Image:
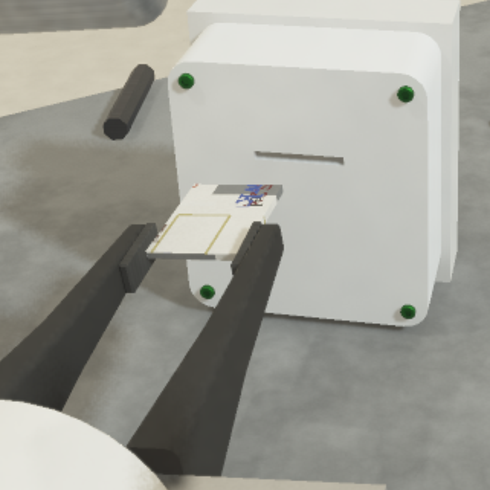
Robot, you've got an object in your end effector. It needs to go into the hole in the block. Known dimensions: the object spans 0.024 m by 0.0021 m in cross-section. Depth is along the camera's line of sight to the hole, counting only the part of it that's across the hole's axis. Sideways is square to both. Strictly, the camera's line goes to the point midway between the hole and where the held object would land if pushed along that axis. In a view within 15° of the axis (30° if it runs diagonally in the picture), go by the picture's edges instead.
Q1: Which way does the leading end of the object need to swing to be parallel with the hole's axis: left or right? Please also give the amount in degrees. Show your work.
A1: Leading end at [238, 187]
30 mm back along its center line: [196, 251]
If it were straight, that would be at [202, 252]
The difference has a component of 5.1 px left
At about 4.3 px/mm, that's 5.1 / 4.3 = 1.2 mm
Its rear end leans asin(1.2 / 30) = 2° that way, so its leading end points right
Final answer: Left, 2°
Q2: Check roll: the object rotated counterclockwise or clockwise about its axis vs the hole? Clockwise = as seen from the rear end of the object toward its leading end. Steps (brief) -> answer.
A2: Across its leading end, its midline runs from [195, 187] to [283, 187]
Matched to the hole, that would run from [194, 183] to [283, 192]
So it's rolled about 6° counterclockwise
Final answer: Counterclockwise
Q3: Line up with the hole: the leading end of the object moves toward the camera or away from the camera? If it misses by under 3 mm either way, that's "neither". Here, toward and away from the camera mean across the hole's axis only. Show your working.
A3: Leading end at [238, 187], hole at [298, 158]
Gap along the axis ≈ 15.6 mm
Pushed straight in, it lands at [255, 158]
Its miss has a component of 20.5 px away from the camera
Scale that way ≈ 3.17 px/mm
Offset = 20.5 / 3.17 = 6.5 mm
Final answer: Toward
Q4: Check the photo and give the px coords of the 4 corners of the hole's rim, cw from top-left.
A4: [254, 151], [343, 157], [344, 165], [254, 159]
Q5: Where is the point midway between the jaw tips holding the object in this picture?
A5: [206, 235]
